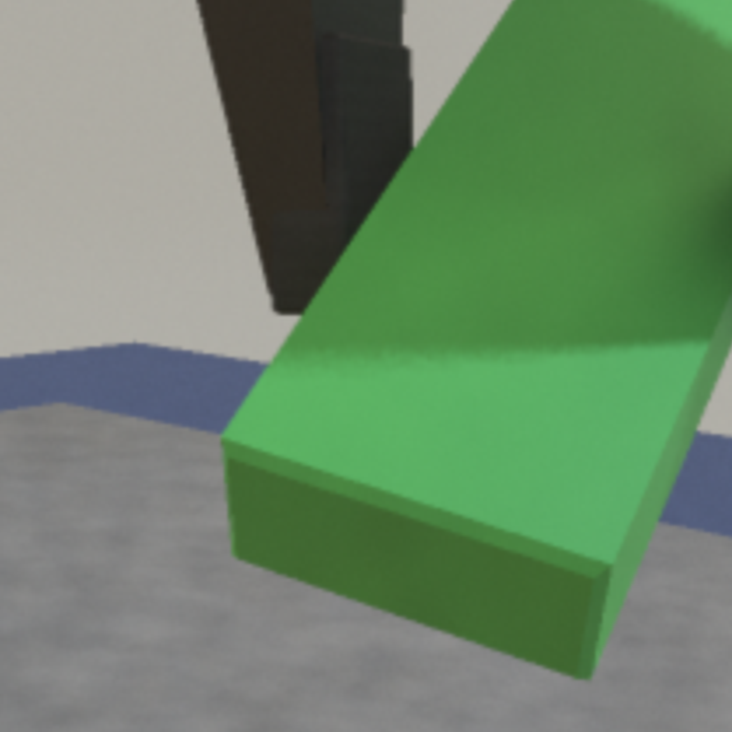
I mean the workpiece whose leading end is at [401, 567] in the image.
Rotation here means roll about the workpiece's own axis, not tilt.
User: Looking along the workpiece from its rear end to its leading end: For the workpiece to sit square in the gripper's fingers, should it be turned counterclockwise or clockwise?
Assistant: clockwise
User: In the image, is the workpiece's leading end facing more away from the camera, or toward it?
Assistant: toward
